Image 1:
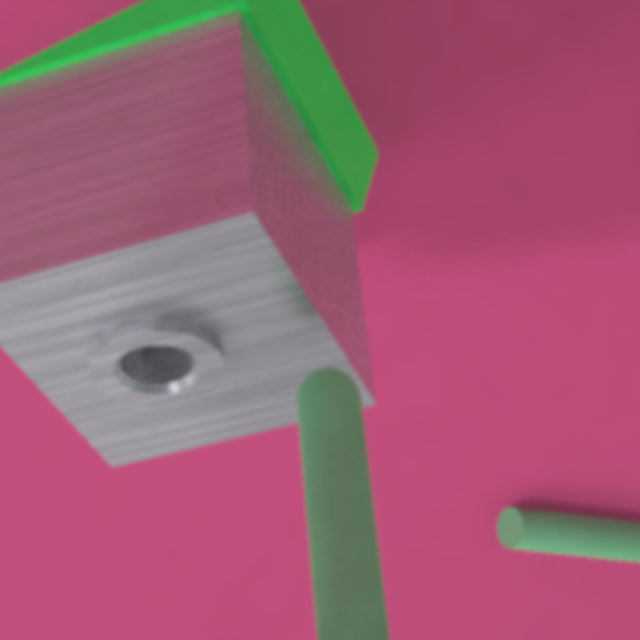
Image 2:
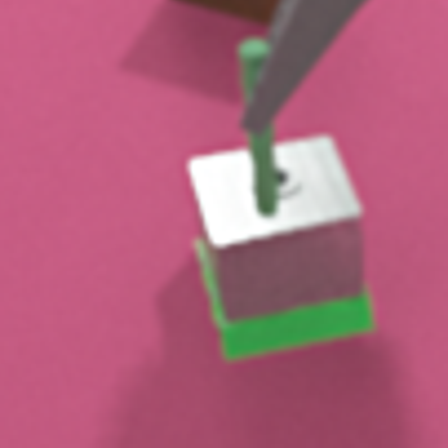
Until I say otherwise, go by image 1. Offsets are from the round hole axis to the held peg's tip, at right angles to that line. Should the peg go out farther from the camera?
Yes

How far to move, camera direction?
1 mm away from the camera.

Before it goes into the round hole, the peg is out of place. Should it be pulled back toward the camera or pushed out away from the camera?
Pushed out

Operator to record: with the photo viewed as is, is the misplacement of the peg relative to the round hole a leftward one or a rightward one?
Rightward

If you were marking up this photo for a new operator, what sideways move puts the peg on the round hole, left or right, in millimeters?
Left, 15 mm

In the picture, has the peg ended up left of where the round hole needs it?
No
